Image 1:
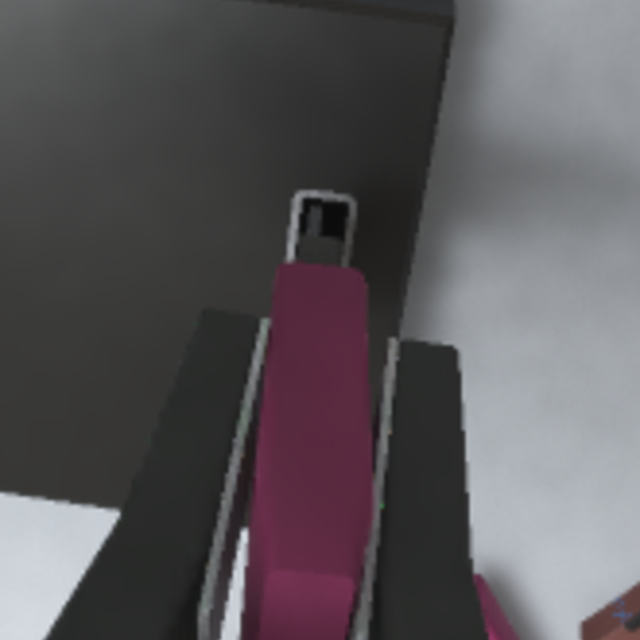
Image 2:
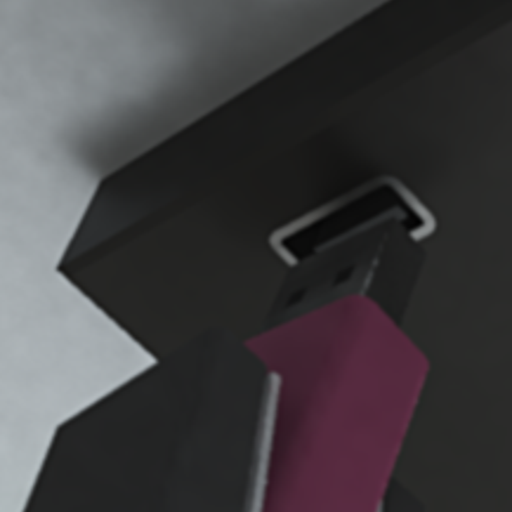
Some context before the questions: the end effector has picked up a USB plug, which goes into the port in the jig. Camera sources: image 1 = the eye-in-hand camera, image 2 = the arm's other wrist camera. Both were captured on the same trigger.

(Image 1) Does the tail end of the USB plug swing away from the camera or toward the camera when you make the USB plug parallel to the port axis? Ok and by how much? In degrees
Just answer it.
away, 3°
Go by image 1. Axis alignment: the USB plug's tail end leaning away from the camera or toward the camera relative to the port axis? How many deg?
toward, 3°
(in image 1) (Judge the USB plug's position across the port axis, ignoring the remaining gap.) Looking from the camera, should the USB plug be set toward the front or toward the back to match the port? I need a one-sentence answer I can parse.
It should be set toward the front.
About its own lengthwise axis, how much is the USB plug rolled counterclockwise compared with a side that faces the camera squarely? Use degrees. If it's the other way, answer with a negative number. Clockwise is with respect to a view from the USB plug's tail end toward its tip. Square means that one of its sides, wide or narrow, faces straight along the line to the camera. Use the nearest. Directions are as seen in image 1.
-5
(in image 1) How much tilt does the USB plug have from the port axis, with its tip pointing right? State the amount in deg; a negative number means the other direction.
-2
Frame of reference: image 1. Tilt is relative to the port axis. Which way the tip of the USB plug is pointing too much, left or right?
It points too much to the left.
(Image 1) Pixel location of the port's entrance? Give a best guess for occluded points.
(319, 250)
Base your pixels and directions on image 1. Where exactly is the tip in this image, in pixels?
(313, 284)
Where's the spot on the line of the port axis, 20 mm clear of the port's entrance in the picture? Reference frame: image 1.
(306, 353)
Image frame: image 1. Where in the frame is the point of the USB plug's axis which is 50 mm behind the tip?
(302, 603)
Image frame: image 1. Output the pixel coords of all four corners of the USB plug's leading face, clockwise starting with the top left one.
(298, 232), (341, 237), (327, 334), (286, 330)
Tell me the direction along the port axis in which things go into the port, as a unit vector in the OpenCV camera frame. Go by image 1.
[0.03, -0.52, 0.85]
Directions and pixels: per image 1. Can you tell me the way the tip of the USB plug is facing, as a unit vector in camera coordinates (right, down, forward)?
[-0.02, -0.48, 0.88]
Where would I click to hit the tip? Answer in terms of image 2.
(357, 259)
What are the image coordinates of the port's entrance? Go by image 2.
(351, 232)
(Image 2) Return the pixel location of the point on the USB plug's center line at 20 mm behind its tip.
(282, 436)
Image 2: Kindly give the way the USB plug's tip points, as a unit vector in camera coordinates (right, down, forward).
[0.30, -0.69, 0.66]
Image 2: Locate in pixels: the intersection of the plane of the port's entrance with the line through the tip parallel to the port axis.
(368, 224)
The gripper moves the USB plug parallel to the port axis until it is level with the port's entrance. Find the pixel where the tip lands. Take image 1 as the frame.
(315, 264)
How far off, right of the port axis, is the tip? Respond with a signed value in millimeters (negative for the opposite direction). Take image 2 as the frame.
1
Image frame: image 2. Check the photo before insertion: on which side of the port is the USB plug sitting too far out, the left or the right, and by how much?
The right, 1 mm
